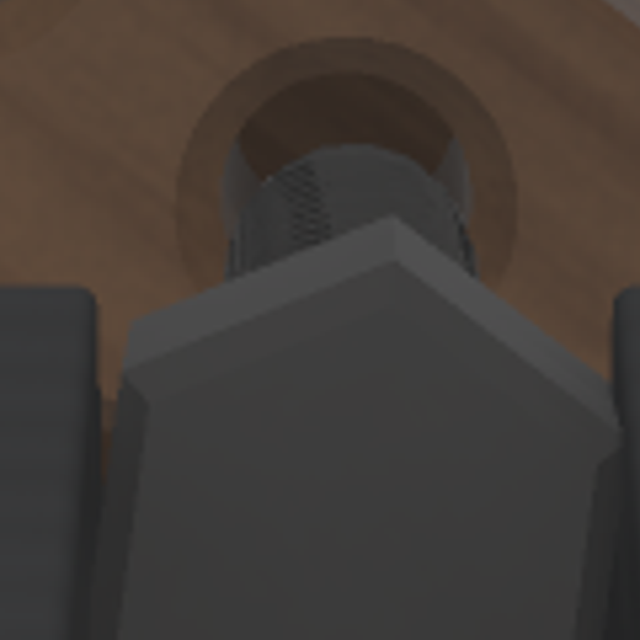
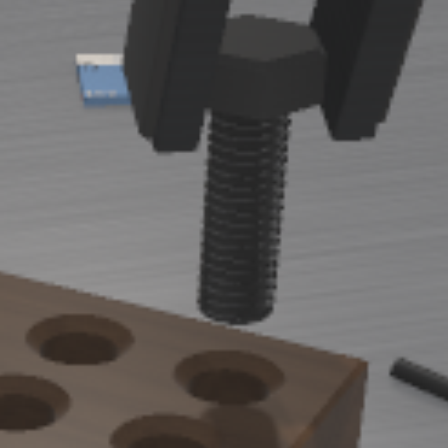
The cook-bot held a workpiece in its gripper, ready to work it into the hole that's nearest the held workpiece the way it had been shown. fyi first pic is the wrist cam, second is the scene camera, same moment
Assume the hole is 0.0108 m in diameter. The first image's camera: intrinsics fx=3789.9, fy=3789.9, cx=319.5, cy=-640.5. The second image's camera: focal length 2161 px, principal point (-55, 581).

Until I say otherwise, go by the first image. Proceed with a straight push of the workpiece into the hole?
Yes. It's lined up and straight, so slide it straight in.
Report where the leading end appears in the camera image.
(351, 265)
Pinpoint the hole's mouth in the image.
(346, 208)
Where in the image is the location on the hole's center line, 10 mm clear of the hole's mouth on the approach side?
(347, 268)
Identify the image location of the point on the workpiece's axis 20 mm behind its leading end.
(353, 409)
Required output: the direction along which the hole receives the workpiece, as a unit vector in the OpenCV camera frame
[0.00, -0.01, 1.00]
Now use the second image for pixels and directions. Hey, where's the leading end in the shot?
(235, 308)
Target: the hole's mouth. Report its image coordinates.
(228, 376)
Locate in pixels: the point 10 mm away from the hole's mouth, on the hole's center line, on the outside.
(234, 308)
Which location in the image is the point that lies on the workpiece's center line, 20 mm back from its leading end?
(246, 163)
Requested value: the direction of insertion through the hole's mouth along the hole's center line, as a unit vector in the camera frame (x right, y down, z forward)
[0.00, 0.82, 0.57]
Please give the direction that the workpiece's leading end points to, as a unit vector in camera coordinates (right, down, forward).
[0.01, 0.82, 0.57]
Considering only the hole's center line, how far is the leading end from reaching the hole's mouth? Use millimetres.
10 mm
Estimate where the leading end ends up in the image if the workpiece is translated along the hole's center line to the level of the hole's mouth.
(229, 376)
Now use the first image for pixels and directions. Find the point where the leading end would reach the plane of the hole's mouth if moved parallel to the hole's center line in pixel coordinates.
(349, 205)
